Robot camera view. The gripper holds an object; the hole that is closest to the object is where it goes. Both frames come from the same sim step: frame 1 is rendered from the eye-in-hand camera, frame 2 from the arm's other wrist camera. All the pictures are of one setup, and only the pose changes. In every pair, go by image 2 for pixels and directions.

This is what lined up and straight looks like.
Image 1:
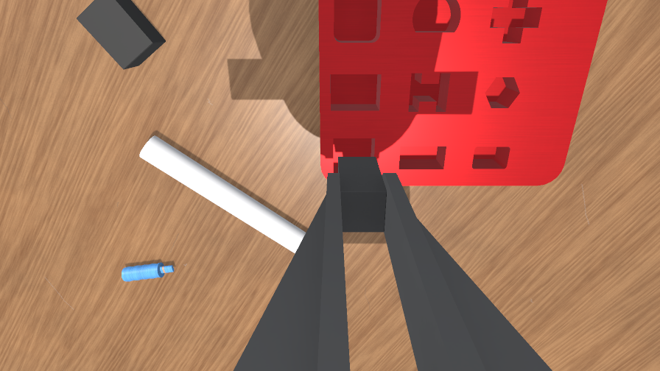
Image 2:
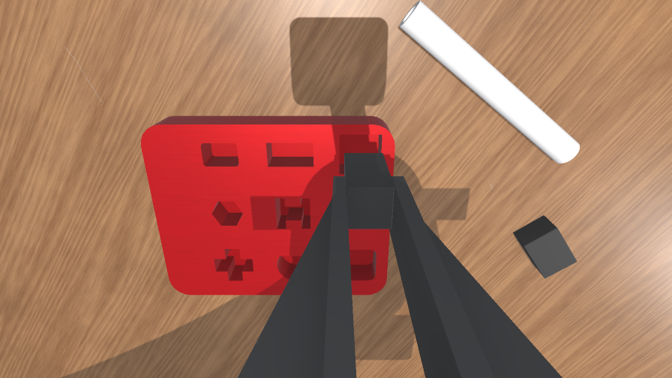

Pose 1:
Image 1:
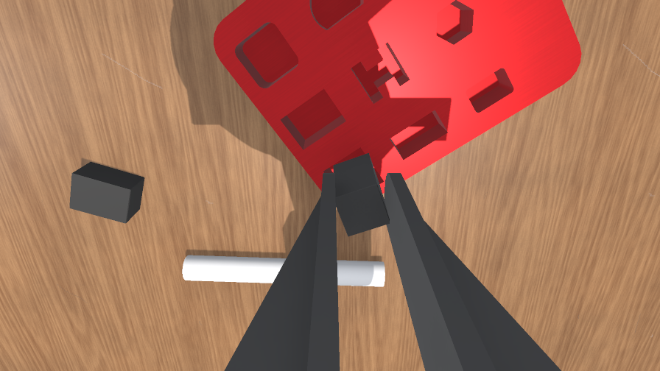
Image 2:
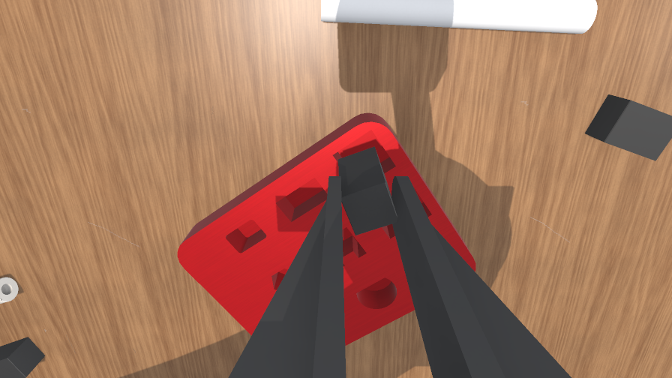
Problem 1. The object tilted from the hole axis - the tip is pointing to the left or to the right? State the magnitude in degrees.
left, 1°
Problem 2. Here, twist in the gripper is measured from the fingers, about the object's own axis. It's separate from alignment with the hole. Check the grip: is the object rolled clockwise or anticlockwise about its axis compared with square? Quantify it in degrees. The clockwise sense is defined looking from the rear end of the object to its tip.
anticlockwise, 20°
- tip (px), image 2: (362, 169)
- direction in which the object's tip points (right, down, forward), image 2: [-0.01, -0.43, 0.90]

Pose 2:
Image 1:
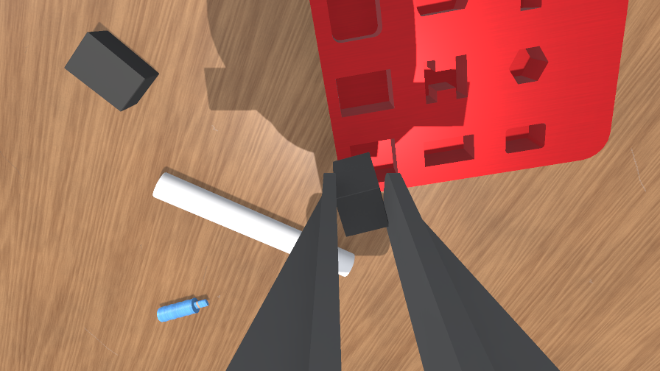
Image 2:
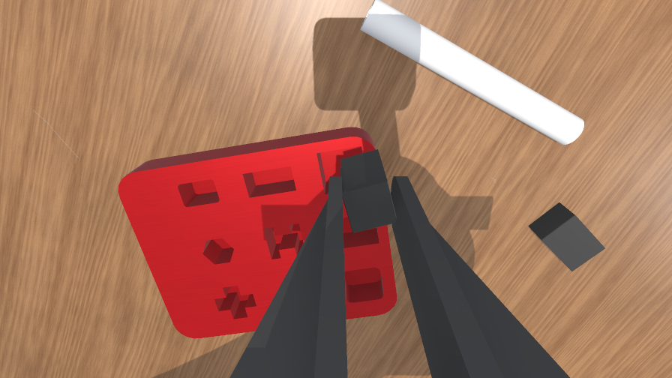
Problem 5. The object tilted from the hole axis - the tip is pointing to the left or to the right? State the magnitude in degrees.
0°
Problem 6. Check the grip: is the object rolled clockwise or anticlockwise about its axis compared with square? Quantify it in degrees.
anticlockwise, 16°
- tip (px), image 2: (363, 171)
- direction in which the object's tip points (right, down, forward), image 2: [0.01, -0.39, 0.92]
